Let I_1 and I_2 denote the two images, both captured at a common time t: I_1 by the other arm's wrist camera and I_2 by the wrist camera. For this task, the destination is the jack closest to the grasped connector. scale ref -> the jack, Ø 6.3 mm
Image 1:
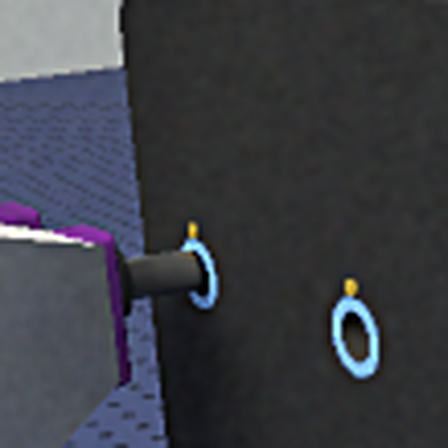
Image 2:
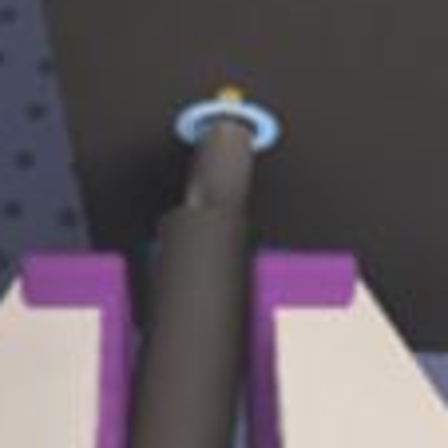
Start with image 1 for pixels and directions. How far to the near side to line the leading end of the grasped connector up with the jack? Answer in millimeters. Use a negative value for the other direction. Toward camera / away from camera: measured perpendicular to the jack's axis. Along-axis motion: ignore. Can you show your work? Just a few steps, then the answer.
Image 1: leading end at (196, 269), jack at (198, 274)
Image 2: leading end at (226, 127), jack at (226, 128)
Let g be the gap along the axis, d the offset away from image 1's camera, and s the offset downward in image 1
s ≈ -0.7 mm
In image 1 it looks 0.2 mm out along the axis: 0.89 g + 0.45 d = 0.2
In image 2 it looks 0.0 mm across the axis (right is positive): -0.96 d + 0.29 s = 0.0
Solving: g = 0.3 mm, d = -0.2 mm
Final answer: -0.2
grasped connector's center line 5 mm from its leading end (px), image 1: (161, 274)
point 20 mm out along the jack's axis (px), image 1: (61, 304)
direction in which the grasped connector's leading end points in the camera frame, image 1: [0.86, -0.23, 0.46]
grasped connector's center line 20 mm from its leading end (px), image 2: (196, 321)
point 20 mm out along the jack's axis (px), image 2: (213, 325)
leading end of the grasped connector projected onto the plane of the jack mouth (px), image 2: (227, 124)
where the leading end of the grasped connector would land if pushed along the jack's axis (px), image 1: (198, 268)
